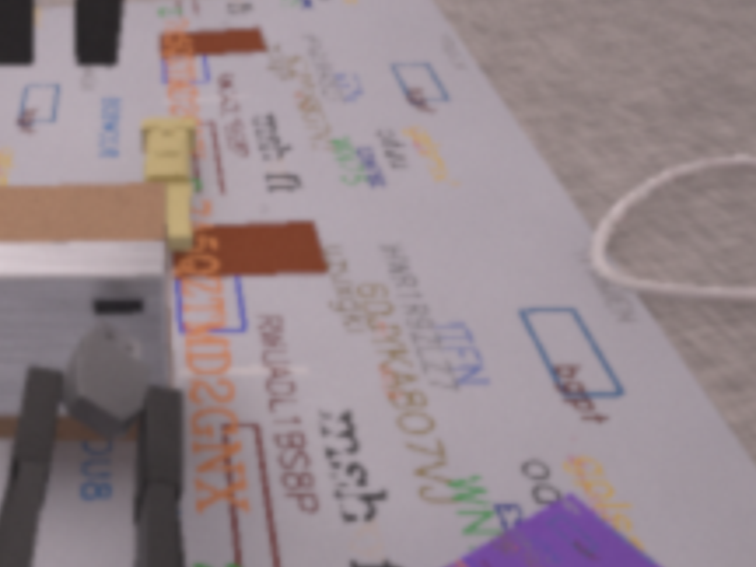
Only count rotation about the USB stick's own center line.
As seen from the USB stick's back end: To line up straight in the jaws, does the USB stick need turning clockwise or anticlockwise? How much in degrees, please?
22 degrees anticlockwise
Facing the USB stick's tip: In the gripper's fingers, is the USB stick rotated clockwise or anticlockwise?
Anticlockwise
